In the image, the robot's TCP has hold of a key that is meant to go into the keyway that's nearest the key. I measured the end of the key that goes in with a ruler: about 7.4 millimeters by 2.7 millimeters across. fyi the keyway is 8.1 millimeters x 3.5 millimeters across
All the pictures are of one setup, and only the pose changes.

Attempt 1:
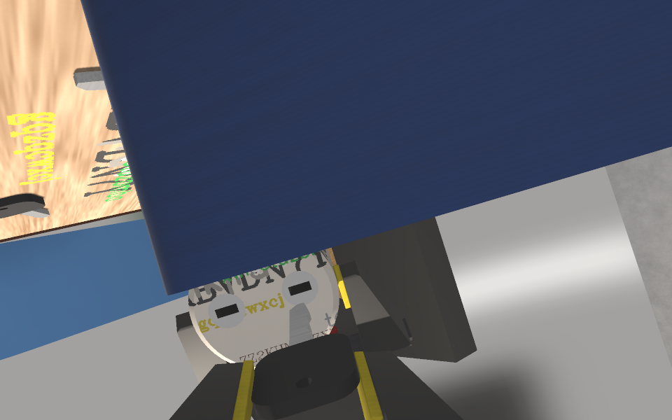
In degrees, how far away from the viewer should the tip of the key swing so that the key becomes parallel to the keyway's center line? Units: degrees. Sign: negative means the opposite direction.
0

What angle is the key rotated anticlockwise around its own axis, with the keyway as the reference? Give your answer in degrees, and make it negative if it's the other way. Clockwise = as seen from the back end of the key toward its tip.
0

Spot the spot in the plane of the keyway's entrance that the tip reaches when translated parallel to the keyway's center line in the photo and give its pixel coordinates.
[300, 288]

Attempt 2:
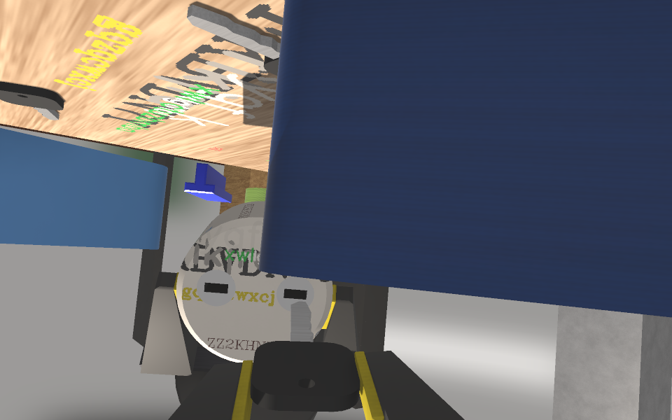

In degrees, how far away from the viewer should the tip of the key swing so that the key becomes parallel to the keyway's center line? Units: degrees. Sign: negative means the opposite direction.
1

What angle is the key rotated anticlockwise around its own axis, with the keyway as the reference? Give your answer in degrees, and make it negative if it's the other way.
2

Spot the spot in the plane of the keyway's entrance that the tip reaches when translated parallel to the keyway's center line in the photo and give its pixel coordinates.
[301, 291]

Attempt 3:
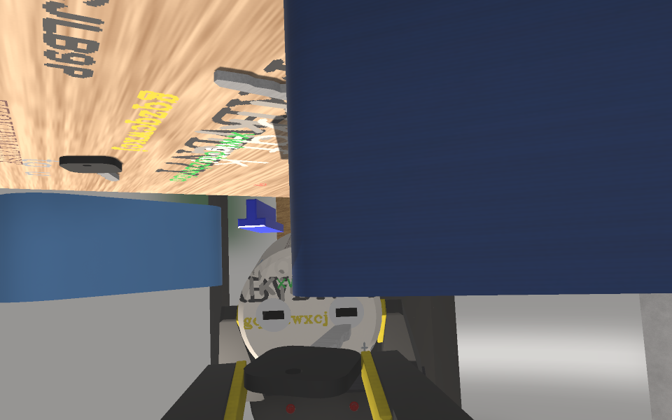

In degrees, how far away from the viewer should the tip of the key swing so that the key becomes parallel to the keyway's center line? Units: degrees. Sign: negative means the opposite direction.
-9

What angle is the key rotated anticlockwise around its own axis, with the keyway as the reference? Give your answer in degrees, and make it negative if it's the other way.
0

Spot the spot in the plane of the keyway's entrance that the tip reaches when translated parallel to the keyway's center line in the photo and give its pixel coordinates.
[346, 303]

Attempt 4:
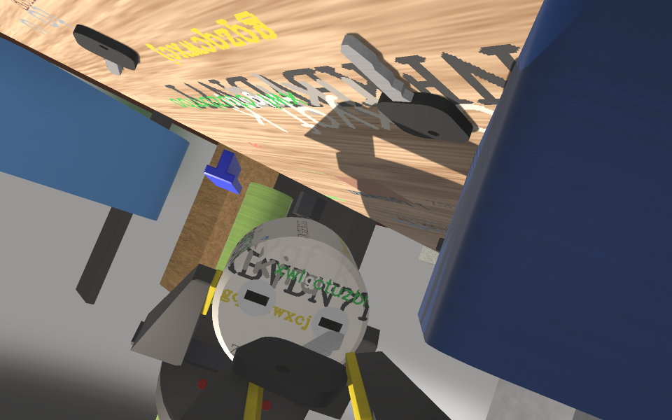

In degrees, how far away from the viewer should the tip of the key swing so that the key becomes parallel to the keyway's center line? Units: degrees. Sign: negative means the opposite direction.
-19

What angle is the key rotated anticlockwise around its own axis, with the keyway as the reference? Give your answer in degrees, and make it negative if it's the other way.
6

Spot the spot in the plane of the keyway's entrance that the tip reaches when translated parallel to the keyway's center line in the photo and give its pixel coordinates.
[336, 321]
